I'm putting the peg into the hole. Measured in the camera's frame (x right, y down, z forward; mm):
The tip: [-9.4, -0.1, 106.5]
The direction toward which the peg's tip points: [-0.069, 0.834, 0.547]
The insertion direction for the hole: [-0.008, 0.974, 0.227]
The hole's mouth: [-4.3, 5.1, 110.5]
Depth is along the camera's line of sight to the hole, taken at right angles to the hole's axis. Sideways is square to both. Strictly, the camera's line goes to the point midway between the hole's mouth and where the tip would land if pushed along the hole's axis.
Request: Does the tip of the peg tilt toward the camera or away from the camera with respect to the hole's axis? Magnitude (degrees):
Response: Away, 20.3 deg

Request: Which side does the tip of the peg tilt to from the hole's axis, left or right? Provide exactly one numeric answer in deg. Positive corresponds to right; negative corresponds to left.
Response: -2.2

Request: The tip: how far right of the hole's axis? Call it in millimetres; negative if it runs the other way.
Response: -5.3

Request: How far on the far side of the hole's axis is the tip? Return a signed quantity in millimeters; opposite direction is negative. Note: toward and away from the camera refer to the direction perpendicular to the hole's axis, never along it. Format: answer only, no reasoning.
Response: -2.3
